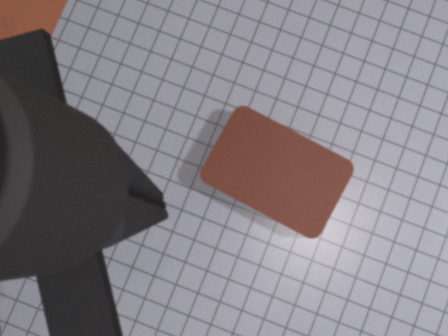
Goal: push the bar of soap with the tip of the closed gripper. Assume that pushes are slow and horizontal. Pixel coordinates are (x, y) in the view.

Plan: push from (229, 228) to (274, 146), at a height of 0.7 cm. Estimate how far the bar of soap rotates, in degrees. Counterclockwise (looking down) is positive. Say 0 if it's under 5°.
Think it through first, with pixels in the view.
In the view, it goes mostly up.
The center of mass is at (278, 173).
The push's line passes left of the center of mass.
Pushing up, left of the center of mass, turns it clockwise.
Answer: -48
